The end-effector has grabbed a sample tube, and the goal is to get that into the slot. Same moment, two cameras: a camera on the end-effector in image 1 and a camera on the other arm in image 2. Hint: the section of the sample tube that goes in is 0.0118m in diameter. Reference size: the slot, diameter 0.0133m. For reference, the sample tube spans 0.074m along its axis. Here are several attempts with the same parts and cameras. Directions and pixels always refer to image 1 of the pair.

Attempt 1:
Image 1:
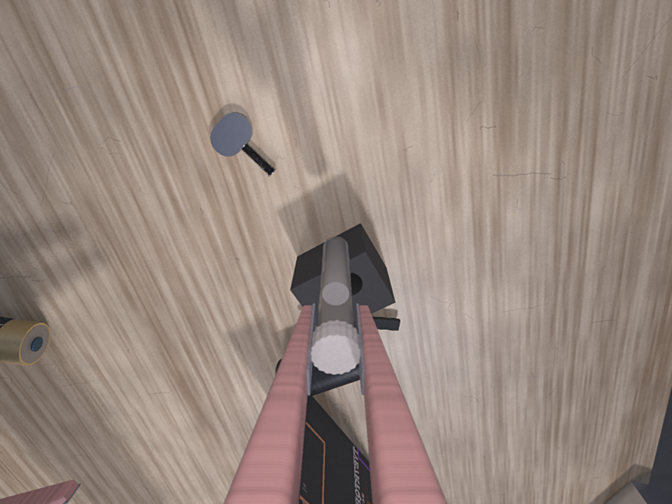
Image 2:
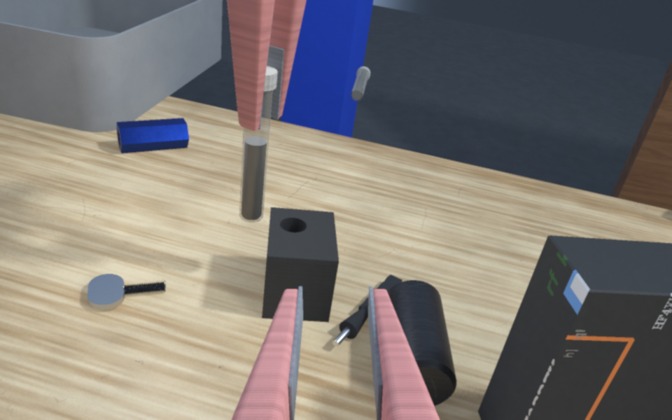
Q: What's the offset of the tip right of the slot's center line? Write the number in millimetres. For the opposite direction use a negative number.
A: -5.9
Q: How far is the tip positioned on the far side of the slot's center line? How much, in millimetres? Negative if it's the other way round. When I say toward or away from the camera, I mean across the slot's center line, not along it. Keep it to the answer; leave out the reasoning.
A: -20.5
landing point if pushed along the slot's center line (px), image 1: [335, 246]
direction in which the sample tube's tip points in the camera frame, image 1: [0.00, -0.43, 0.90]

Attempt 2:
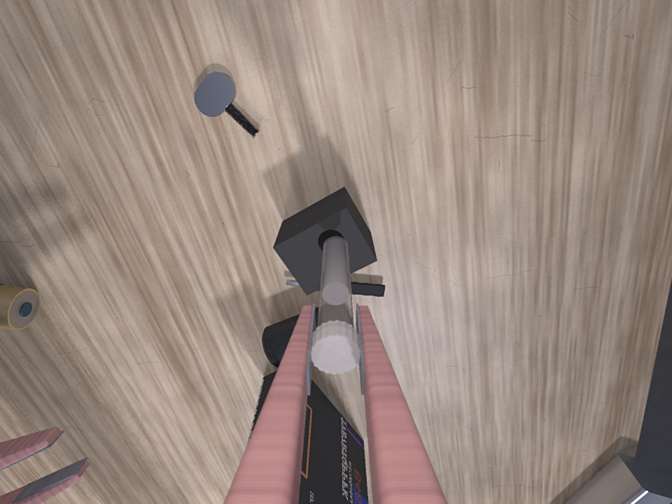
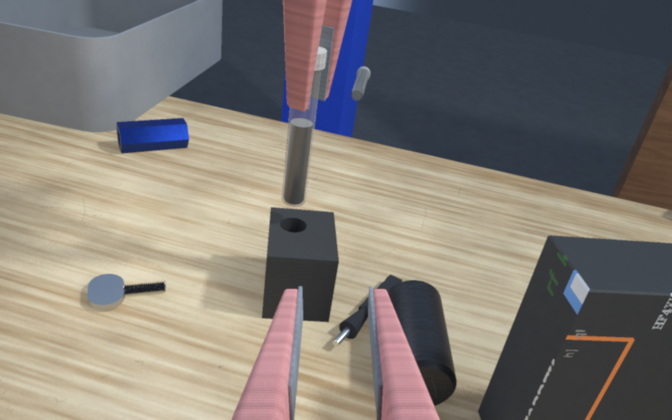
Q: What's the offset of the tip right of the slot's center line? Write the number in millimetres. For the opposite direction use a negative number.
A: 2.3
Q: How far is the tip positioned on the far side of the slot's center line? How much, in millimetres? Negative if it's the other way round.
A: -2.6
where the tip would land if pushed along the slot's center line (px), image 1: [335, 237]
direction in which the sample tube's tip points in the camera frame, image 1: [0.00, -0.43, 0.90]
